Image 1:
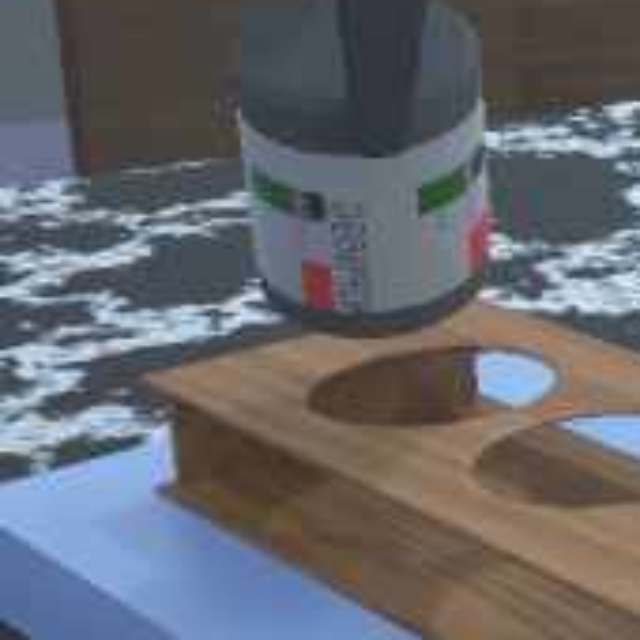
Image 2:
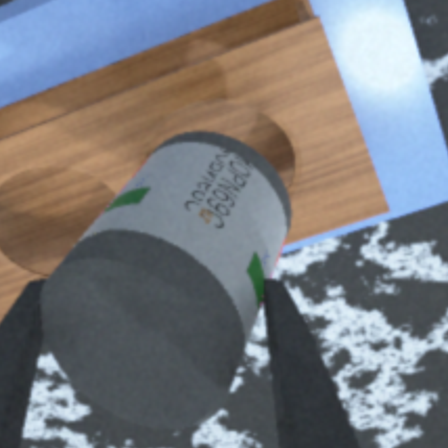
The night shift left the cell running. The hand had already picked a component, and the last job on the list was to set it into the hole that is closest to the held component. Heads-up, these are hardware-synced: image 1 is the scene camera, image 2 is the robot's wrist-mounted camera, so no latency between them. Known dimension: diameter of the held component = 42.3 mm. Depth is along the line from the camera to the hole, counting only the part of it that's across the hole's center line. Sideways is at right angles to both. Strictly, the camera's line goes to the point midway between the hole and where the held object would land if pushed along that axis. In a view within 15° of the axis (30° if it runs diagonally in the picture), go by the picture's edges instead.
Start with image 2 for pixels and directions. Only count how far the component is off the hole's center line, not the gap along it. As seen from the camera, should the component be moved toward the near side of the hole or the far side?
far

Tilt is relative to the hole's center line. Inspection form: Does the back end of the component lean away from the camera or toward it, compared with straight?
The back end leans 4° toward the camera.

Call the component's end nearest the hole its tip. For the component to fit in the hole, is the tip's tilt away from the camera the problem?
Yes

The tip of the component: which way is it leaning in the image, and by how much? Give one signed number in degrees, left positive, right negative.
-21°

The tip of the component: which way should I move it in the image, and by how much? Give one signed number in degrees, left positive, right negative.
21°
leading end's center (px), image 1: x=377, y=276
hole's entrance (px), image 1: x=432, y=381
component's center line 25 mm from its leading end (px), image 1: x=368, y=173
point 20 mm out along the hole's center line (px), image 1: x=425, y=286
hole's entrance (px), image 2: x=220, y=169
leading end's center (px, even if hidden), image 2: x=217, y=196
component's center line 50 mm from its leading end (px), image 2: x=135, y=336
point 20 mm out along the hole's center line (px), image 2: x=223, y=212
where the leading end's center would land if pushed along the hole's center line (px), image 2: x=213, y=146
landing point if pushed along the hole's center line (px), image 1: x=386, y=390

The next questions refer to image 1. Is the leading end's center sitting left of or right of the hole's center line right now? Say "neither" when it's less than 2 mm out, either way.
left
